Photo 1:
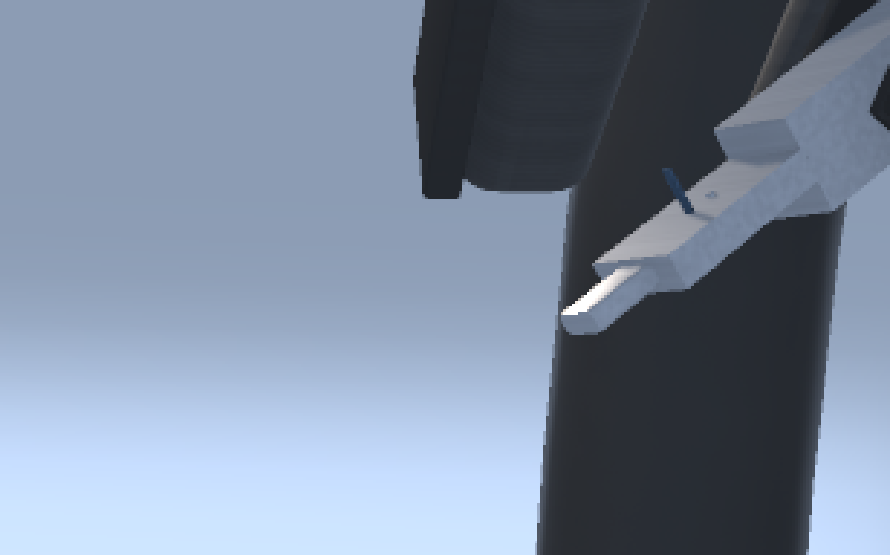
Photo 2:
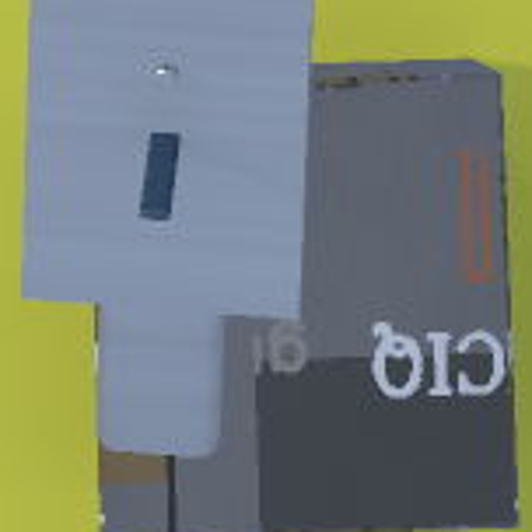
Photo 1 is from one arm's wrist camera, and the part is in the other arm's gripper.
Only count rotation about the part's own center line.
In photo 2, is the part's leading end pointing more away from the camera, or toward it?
away
